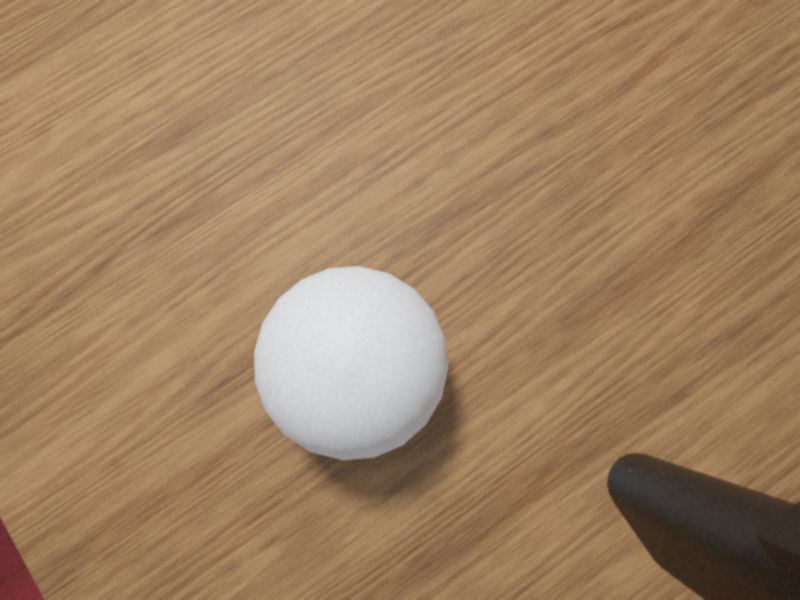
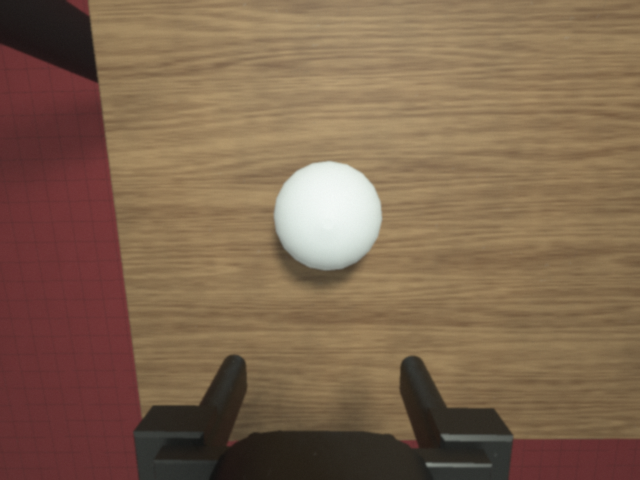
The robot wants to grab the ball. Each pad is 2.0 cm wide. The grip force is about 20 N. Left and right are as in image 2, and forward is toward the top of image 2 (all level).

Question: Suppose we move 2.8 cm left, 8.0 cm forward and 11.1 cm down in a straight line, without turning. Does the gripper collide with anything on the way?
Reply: Yes
